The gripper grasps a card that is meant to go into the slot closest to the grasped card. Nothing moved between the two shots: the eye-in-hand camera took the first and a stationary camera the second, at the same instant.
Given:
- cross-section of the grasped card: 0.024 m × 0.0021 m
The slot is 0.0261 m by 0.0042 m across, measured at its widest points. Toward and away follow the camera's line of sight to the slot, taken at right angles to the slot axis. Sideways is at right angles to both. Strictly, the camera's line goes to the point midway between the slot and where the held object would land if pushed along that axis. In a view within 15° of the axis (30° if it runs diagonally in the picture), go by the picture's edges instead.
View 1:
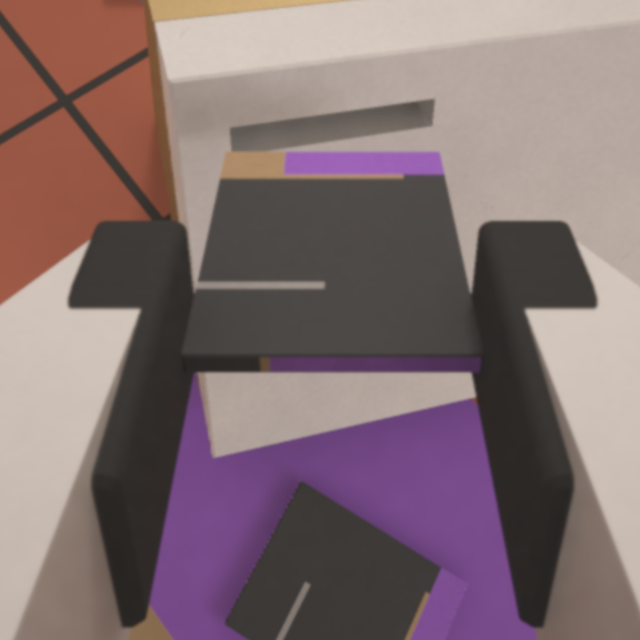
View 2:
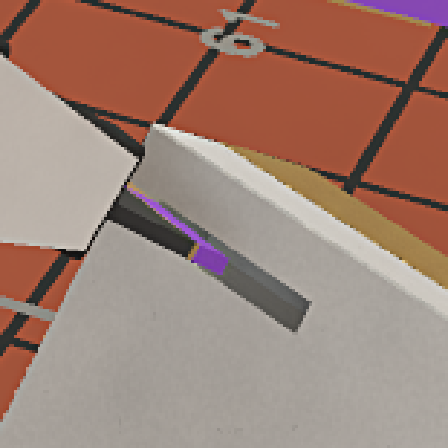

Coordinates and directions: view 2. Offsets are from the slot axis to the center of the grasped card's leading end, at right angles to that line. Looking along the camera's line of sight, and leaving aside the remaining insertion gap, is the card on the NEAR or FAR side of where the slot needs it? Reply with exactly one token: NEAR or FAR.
FAR
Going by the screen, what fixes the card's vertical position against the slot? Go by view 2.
Bring it lower
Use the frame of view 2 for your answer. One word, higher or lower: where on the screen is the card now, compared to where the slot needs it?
higher
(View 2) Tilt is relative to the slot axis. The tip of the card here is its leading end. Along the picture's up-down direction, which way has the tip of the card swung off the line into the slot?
Downward
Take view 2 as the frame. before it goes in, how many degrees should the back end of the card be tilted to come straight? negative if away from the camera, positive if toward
+14°
